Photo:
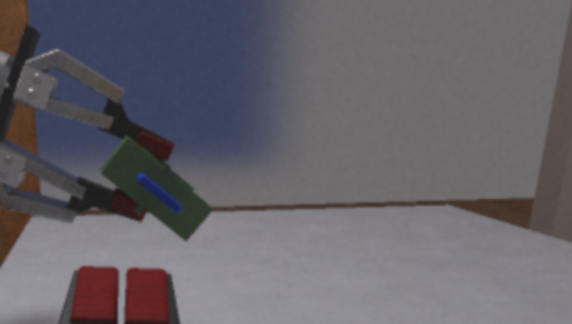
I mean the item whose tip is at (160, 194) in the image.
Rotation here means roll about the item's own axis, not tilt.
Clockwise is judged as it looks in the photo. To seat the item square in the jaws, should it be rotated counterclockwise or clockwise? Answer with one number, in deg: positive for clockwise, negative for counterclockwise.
-16.6
